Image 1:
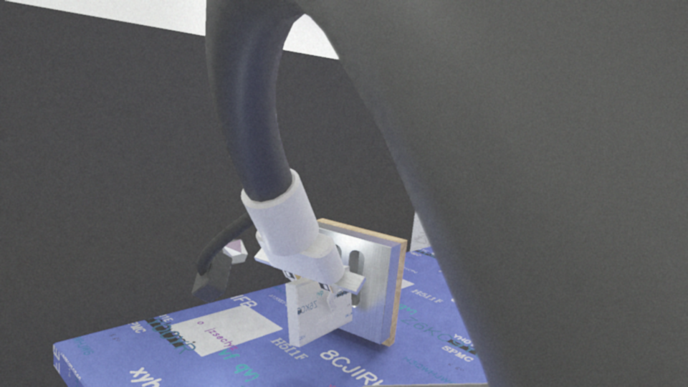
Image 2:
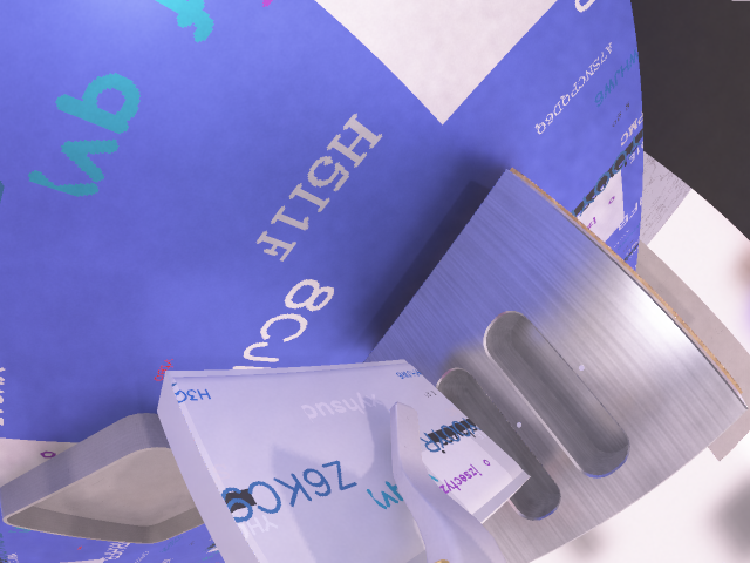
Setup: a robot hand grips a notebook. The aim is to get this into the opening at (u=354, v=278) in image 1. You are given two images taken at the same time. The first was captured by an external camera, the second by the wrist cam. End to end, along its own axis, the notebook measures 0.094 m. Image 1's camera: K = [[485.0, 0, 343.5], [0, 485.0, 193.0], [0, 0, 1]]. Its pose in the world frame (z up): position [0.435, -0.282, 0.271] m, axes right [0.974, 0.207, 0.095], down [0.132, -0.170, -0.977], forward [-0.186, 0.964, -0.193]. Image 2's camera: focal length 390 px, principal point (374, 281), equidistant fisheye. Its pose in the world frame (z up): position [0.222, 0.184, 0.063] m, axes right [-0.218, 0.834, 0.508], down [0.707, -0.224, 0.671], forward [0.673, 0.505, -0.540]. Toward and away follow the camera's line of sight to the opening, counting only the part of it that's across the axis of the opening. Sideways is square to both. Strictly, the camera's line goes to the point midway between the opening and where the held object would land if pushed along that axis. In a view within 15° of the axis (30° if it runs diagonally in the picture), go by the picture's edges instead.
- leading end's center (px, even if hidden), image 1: (346, 293)
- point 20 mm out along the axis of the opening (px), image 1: (345, 282)
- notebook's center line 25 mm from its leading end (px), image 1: (333, 298)
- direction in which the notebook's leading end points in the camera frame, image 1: [0.61, -0.10, 0.79]
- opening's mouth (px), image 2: (495, 444)
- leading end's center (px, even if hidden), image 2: (451, 428)
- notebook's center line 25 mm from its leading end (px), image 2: (412, 443)
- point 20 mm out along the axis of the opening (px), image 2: (468, 461)
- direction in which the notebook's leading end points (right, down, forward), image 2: [0.66, 0.10, 0.75]
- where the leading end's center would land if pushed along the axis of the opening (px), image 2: (474, 417)
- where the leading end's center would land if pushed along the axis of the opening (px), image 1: (353, 289)

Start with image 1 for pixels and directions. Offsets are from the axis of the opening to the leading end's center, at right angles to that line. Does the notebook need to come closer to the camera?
Yes.

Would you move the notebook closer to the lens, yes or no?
Yes

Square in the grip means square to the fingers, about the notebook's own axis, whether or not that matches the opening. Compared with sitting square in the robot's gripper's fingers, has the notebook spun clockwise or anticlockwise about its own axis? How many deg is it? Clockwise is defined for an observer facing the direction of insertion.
11 degrees anticlockwise

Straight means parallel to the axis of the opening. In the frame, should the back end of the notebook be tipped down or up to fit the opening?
down

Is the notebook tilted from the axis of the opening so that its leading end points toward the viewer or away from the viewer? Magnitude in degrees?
4 degrees toward

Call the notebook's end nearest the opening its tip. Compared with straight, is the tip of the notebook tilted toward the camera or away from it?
The tip is tilted 4° toward the camera.

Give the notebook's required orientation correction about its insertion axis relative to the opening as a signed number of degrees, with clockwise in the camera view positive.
11°

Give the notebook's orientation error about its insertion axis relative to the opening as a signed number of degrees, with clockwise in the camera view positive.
-11°

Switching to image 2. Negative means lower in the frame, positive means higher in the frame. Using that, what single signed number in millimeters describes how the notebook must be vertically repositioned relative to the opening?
-13.7 mm

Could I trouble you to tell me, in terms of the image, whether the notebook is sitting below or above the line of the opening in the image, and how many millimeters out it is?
Above, 13.7 mm
